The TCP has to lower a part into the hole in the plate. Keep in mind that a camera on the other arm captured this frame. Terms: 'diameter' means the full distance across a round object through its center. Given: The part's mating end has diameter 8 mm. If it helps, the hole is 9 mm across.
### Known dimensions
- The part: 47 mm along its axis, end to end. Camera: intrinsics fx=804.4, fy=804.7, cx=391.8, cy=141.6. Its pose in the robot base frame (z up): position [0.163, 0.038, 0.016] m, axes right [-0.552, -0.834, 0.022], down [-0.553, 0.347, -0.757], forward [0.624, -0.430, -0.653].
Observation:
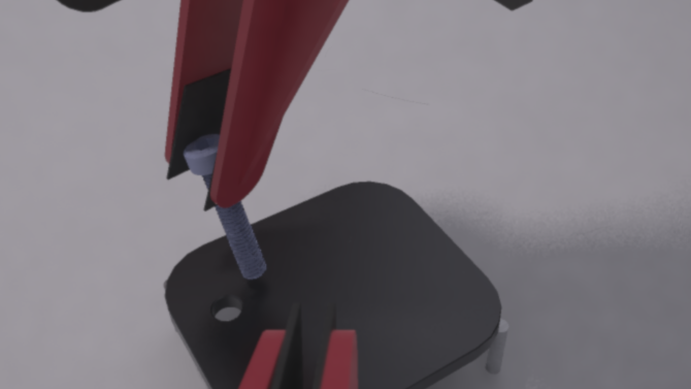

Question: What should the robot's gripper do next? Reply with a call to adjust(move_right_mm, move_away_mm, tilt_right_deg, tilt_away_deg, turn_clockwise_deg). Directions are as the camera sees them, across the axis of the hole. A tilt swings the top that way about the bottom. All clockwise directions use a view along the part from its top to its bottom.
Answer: adjust(-10.0, -8.4, 11, -14, 0)
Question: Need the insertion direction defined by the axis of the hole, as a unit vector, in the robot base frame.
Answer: [0.00, 0.00, -1.00]
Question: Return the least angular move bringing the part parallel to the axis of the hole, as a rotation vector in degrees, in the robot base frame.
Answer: [6, -17, 0]
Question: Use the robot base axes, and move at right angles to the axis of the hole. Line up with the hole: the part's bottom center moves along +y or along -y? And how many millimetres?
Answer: 12.2 mm +y
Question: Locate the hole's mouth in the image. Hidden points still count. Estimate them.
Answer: [226, 307]
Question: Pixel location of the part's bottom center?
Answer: [254, 271]
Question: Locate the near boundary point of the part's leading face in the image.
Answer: [255, 278]
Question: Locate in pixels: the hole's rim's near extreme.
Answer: [228, 319]
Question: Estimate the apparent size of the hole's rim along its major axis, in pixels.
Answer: 30
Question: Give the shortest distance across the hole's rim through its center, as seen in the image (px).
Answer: 23
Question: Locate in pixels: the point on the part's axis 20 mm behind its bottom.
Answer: [234, 219]
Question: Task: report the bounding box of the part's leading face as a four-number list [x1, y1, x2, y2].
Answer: [242, 263, 266, 279]
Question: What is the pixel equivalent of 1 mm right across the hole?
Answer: 3.4
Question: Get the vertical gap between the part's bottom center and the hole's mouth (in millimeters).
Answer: 4.4
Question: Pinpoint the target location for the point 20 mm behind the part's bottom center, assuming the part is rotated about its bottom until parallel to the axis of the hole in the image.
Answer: [248, 226]
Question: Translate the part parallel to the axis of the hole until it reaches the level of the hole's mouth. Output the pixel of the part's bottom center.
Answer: [256, 280]
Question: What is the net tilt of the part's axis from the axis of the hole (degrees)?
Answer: 18
